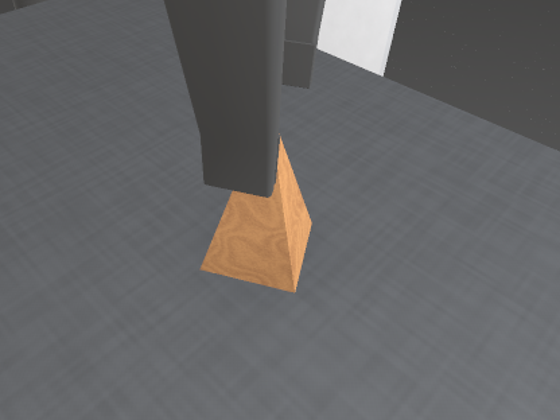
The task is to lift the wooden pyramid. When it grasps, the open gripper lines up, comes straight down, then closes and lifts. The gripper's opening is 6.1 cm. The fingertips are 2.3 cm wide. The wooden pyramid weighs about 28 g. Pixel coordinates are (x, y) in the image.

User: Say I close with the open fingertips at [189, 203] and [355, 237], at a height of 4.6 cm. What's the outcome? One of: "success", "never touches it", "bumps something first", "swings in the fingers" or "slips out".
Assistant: never touches it
